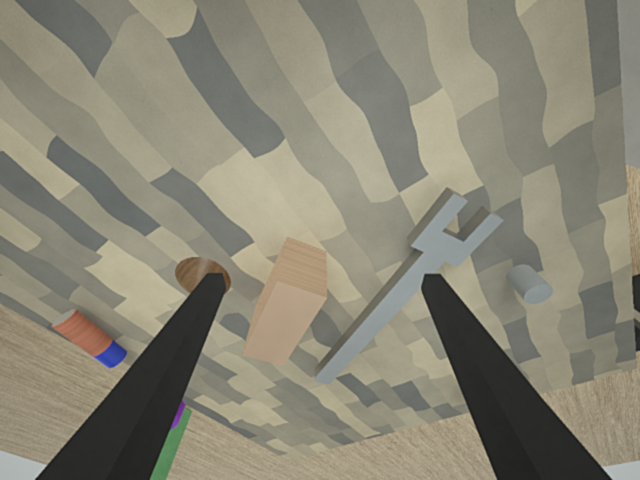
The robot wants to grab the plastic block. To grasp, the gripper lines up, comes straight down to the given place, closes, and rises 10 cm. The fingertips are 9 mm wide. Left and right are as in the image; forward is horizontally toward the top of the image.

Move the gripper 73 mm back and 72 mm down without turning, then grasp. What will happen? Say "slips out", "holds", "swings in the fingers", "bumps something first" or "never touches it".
bumps something first

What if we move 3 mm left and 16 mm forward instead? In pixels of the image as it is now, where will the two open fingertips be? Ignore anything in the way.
[207, 248] and [422, 248]

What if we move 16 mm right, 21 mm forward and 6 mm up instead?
[253, 246] and [488, 246]

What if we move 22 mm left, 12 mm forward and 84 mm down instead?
[228, 179] and [352, 179]

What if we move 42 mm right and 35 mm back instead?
[324, 335] and [494, 335]

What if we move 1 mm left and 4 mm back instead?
[224, 286] and [419, 287]

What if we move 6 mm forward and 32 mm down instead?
[242, 227] and [404, 227]
